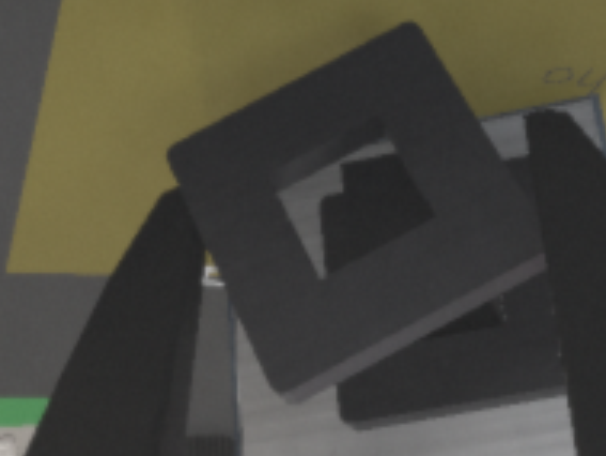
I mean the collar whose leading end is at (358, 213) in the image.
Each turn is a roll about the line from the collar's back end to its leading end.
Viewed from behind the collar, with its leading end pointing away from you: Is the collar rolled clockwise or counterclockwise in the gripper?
counterclockwise

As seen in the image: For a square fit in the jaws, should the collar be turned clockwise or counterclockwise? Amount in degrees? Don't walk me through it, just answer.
clockwise, 20°

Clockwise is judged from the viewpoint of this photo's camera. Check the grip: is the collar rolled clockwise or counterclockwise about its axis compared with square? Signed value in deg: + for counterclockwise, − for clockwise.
20

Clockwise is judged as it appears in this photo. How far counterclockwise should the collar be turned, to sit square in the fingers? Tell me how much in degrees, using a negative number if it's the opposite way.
-20
